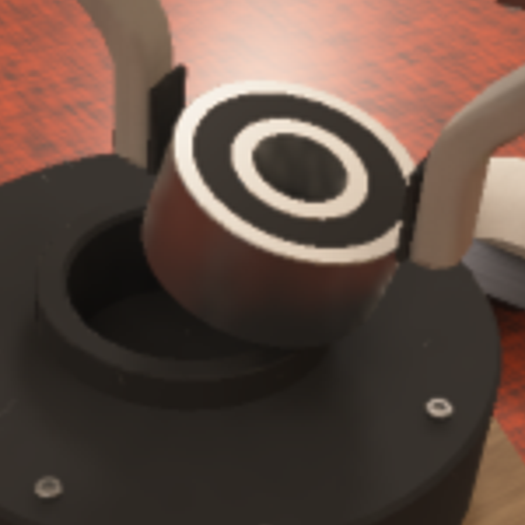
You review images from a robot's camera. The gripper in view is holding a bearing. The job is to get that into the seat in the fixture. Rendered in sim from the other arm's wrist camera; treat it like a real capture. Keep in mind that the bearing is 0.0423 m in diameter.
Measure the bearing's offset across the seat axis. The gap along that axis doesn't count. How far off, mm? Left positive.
-12.7 mm
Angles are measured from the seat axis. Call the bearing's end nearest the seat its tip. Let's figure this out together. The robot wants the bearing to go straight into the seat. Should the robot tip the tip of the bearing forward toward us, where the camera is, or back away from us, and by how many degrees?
Forward toward us, 6 degrees.
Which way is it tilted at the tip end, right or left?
left
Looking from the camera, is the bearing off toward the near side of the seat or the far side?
Near side
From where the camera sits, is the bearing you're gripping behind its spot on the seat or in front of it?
In front
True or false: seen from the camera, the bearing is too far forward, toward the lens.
True
